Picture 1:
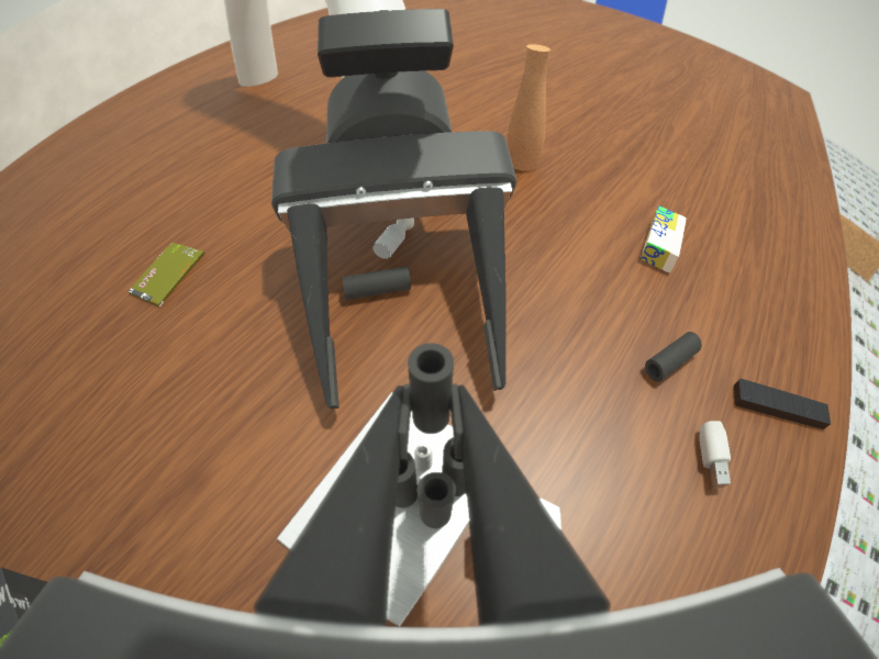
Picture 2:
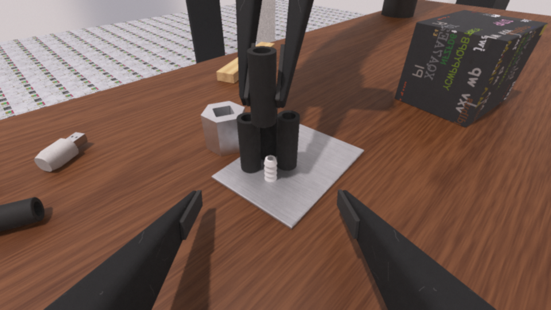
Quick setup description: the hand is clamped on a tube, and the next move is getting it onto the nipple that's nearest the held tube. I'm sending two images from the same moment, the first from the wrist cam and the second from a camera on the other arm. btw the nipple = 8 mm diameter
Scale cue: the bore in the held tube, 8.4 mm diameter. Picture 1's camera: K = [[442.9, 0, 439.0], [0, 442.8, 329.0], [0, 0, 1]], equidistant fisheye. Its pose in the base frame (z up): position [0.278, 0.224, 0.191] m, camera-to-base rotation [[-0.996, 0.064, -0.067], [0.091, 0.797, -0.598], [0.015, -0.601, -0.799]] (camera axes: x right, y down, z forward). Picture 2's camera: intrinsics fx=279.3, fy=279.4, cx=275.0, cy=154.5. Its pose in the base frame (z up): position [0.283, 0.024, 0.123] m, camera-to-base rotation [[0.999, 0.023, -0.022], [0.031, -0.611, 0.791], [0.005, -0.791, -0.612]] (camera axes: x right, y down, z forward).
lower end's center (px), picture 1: [430, 417]
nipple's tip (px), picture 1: [423, 450]
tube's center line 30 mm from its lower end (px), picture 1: [430, 375]
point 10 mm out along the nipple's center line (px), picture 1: [422, 441]
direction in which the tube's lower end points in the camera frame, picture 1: [-0.02, 0.60, 0.80]
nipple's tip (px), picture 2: [270, 158]
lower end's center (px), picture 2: [263, 121]
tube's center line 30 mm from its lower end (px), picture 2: [262, 66]
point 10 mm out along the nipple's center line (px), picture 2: [270, 145]
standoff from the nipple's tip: 26.9 mm
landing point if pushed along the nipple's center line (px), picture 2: [264, 160]
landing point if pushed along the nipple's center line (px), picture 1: [431, 445]
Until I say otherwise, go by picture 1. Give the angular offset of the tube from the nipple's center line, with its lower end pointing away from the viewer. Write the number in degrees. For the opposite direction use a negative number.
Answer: 0
